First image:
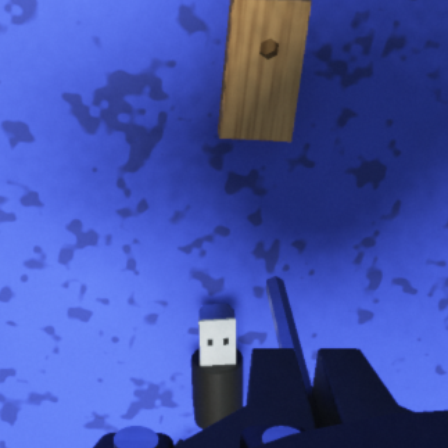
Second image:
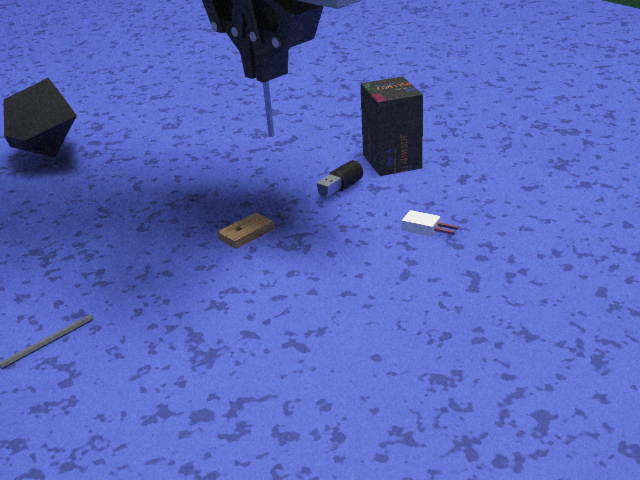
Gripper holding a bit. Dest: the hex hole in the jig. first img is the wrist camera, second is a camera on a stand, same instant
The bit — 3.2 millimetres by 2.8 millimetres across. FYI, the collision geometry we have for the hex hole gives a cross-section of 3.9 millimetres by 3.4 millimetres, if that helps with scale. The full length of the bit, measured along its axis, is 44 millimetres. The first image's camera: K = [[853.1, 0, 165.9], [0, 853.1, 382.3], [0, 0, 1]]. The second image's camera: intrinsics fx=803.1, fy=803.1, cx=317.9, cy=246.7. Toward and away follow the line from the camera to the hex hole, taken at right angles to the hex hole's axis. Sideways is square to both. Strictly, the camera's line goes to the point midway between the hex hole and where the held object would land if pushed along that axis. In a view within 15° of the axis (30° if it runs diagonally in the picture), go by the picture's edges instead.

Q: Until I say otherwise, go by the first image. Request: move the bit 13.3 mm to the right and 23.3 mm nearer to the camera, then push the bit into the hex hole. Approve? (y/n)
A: No. Swing the bit's tail end 2 degrees further from the camera, pivoting on its leading end. Turn it 2 degrees clockwise, as seen from its tail end. Then make that move, and slide it straight in.
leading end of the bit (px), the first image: (274, 283)
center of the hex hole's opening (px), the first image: (269, 49)
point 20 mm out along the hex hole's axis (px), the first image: (284, 77)
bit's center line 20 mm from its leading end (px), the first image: (289, 345)
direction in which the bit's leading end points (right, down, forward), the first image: [0.00, -0.54, 0.84]
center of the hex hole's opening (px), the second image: (238, 229)
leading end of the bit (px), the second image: (271, 136)
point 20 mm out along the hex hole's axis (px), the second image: (233, 194)
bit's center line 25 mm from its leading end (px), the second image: (266, 89)
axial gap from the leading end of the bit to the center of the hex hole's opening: 43.0 mm
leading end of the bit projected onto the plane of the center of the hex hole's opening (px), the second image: (279, 210)
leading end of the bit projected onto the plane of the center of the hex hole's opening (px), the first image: (246, 185)
